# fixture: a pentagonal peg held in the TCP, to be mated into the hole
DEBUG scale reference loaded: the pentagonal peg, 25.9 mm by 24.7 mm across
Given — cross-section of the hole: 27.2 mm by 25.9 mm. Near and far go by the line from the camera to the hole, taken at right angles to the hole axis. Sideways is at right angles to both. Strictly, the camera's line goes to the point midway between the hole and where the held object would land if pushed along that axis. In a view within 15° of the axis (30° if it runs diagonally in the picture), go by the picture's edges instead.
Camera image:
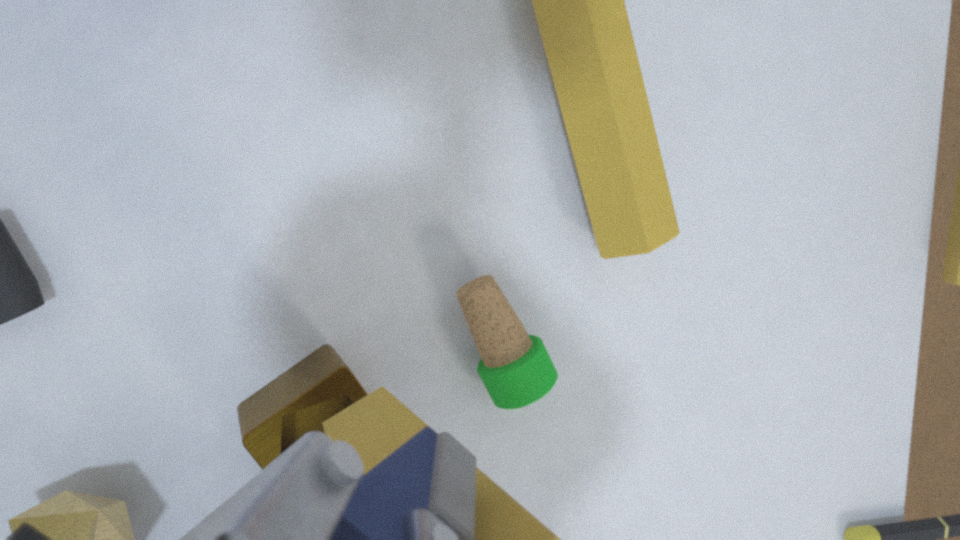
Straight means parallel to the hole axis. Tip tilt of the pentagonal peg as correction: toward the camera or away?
As correction, the tip should be tilted 4.1° toward the camera.
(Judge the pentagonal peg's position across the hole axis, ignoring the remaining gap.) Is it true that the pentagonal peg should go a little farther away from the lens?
Yes
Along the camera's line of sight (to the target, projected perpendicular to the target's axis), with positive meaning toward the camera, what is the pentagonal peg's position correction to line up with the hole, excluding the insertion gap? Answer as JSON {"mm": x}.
{"mm": -1.4}
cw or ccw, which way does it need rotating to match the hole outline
cw
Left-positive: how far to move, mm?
10.3 mm
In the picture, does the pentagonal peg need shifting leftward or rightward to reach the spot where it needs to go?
It needs shifting leftward.
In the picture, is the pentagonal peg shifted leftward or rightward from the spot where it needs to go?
It's shifted rightward.
